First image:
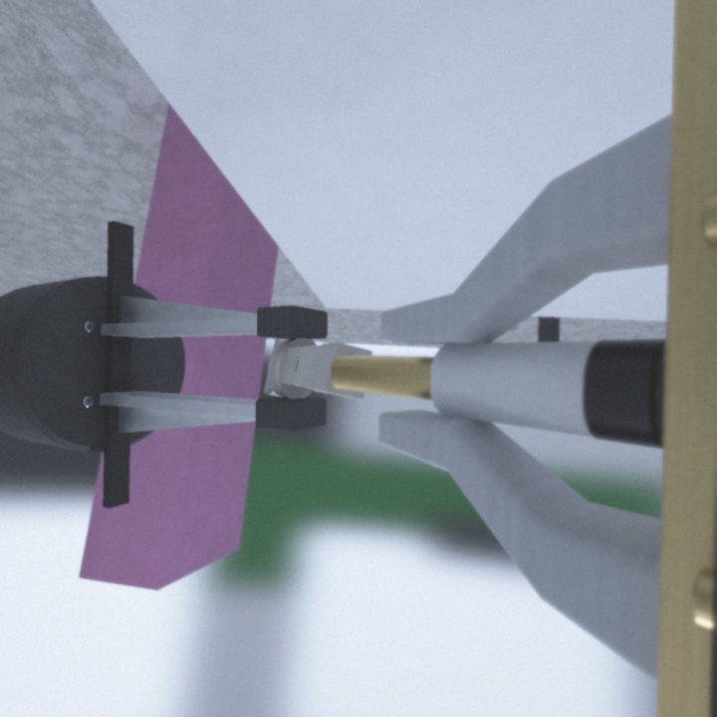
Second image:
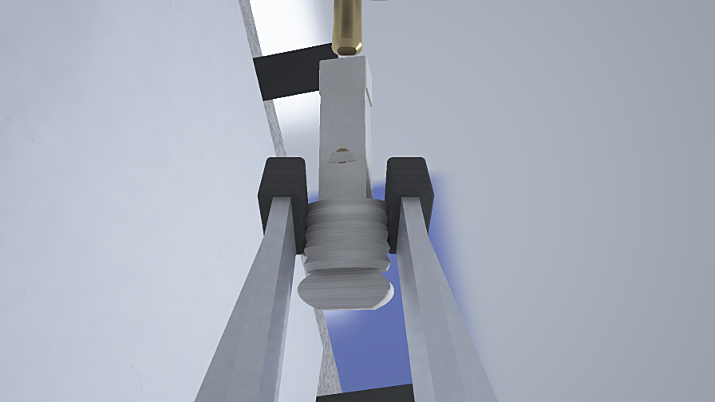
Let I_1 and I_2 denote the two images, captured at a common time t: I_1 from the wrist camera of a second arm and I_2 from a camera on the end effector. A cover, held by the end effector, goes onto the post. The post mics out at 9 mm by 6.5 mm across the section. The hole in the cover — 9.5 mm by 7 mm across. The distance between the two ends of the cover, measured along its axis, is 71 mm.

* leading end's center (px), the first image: (350, 371)
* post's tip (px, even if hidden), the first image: (337, 372)
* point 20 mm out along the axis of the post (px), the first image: (298, 369)
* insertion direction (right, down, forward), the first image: [0.63, 0.02, -0.78]
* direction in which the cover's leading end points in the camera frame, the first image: [0.44, 0.00, -0.90]
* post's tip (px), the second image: (346, 51)
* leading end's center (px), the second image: (346, 68)
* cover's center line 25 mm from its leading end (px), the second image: (346, 144)
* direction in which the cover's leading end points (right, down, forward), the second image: [-0.01, -0.95, 0.30]
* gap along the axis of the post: 2 mm
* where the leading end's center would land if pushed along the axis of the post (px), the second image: (346, 65)
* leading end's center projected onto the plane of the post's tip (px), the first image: (353, 371)
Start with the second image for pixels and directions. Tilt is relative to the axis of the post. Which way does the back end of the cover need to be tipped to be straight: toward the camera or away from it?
The back end needs to be tipped toward the camera.
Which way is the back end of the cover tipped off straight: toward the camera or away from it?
The back end is tipped away from the camera.
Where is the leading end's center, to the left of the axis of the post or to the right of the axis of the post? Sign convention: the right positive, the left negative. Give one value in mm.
0
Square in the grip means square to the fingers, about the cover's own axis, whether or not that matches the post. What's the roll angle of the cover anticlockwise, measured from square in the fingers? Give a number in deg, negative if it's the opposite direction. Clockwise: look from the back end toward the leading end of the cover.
11
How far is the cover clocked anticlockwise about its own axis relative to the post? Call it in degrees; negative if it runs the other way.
11
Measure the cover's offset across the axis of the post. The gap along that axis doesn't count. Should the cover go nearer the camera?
Yes
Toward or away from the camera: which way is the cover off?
Away from the camera
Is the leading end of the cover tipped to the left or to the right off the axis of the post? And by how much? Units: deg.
1° left
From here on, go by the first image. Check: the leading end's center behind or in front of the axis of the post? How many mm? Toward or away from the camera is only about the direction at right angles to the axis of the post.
5 mm behind
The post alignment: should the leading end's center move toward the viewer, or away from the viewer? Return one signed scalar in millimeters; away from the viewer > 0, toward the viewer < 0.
-5
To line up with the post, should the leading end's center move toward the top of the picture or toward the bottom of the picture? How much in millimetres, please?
0 mm
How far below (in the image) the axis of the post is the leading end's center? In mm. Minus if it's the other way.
0
